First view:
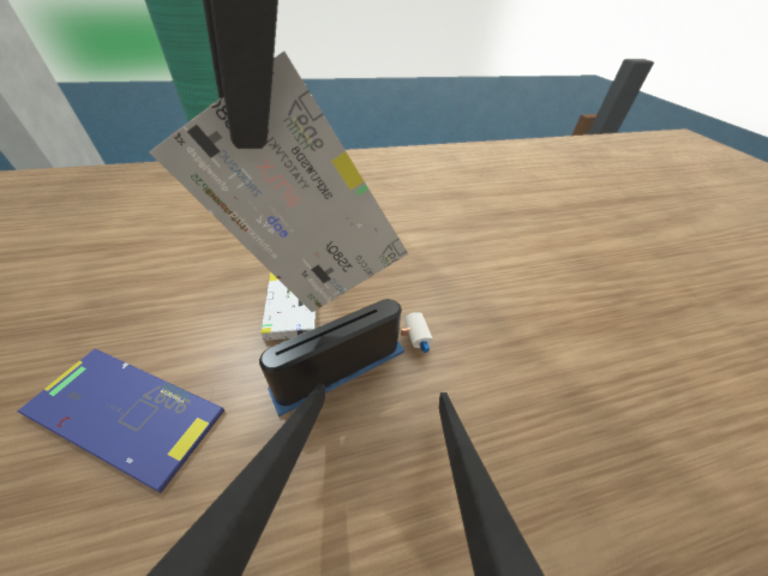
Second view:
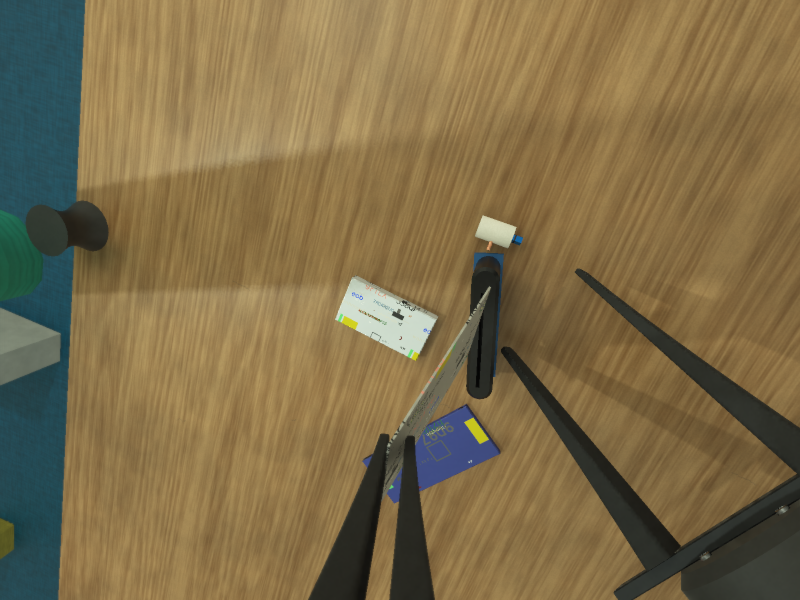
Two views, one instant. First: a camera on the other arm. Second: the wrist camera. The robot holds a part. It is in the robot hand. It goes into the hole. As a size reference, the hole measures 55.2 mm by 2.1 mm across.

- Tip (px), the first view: (359, 283)
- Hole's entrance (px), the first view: (329, 330)
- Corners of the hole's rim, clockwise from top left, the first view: (275, 352), (375, 309), (377, 311), (277, 355)
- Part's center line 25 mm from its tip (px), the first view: (328, 245)
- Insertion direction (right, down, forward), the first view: [-0.04, 0.70, 0.71]
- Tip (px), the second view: (477, 325)
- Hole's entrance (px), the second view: (480, 341)
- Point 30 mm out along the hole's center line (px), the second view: (476, 363)
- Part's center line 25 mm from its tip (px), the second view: (455, 361)
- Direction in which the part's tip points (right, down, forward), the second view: [0.50, -0.60, 0.62]
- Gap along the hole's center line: 24.0 mm
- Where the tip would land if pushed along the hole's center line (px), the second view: (479, 311)
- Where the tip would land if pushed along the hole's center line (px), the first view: (359, 316)
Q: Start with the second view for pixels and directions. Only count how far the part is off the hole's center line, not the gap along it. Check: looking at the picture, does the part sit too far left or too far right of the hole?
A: Too far left
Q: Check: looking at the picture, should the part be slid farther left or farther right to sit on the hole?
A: Farther right
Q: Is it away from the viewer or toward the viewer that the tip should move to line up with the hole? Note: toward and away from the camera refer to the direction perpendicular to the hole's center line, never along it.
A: Away
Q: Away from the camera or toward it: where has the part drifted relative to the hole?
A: Toward it
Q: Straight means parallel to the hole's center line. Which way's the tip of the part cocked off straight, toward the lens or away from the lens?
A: Toward
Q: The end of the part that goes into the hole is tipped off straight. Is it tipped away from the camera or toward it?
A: toward
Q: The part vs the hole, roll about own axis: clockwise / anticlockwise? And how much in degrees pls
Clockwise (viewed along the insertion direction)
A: 16 degrees clockwise
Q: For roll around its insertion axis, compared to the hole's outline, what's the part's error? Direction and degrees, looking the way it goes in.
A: Clockwise 16°
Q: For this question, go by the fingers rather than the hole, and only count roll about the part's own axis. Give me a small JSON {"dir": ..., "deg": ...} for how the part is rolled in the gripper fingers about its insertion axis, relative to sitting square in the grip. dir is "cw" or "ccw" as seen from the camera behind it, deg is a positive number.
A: {"dir": "cw", "deg": 5}
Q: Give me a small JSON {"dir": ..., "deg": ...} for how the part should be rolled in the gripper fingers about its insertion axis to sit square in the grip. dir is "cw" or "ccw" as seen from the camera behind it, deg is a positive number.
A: {"dir": "ccw", "deg": 5}
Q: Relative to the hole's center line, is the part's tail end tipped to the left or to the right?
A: Left
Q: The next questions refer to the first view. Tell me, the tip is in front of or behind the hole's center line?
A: Behind
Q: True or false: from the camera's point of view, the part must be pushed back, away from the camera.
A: False
